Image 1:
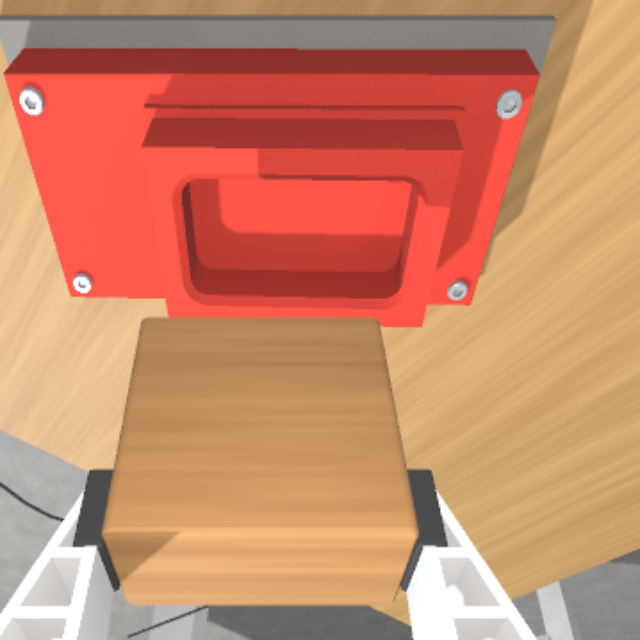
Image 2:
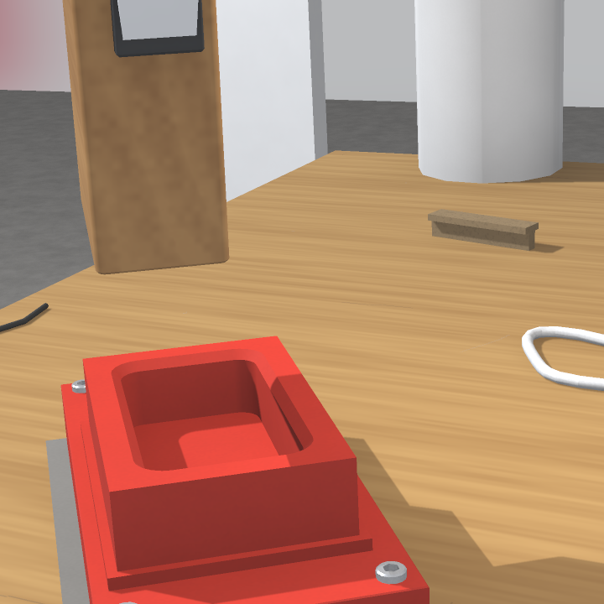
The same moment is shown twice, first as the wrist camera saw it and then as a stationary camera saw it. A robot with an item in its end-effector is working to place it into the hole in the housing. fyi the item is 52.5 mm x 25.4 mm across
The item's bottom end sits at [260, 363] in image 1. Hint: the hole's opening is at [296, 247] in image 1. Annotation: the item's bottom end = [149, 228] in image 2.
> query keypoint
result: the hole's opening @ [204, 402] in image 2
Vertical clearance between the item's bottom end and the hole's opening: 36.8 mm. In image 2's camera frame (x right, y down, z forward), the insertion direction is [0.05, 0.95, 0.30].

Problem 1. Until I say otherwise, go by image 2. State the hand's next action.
Tilt the item's back end 3.3° away from the camera, pivoting on its leading end. Shift the item 8.5 mm right and 6.6 mm towards the camera. Then guide it straight in.
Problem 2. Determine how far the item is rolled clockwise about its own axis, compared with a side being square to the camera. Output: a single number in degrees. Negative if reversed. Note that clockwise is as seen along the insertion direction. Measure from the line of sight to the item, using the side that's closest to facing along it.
-4.6
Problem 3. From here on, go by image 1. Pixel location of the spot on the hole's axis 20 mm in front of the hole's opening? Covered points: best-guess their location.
[295, 292]
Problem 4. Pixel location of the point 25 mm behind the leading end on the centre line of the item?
[260, 440]
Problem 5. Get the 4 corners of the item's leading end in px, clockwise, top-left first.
[142, 318], [378, 318], [362, 402], [157, 402]
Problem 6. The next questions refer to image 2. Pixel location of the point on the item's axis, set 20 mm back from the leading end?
[142, 133]
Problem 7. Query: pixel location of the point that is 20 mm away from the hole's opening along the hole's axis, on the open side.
[198, 312]
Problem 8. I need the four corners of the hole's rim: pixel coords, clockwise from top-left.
[118, 365], [251, 349], [308, 447], [146, 469]
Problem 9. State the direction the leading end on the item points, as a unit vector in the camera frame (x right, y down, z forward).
[0.03, 0.93, 0.36]
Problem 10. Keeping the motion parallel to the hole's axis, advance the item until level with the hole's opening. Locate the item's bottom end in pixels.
[164, 394]
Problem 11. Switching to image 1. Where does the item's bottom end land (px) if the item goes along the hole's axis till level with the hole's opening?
[268, 274]
